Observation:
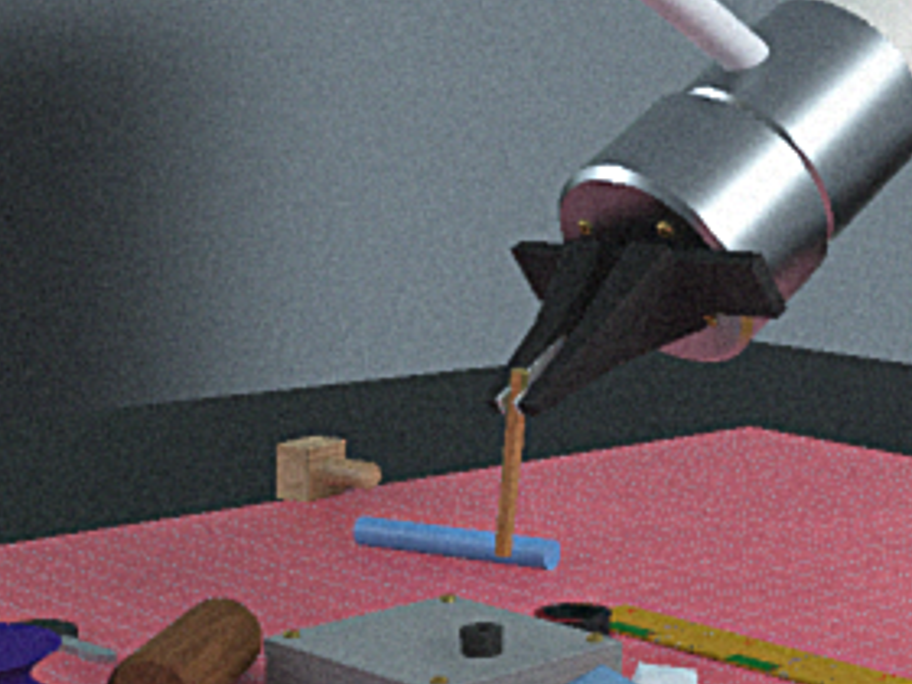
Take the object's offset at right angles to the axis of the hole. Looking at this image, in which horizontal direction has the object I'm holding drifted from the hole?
To the right.
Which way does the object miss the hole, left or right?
right
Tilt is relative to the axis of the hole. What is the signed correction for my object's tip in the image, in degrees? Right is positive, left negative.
5.3°
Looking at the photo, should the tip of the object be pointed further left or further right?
It should be pointed further right.
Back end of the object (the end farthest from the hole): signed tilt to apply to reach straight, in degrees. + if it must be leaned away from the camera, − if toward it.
6.6°
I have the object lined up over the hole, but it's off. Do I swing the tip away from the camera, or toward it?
Toward the camera.
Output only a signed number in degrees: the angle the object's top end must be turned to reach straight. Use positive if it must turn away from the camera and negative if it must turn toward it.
6.6
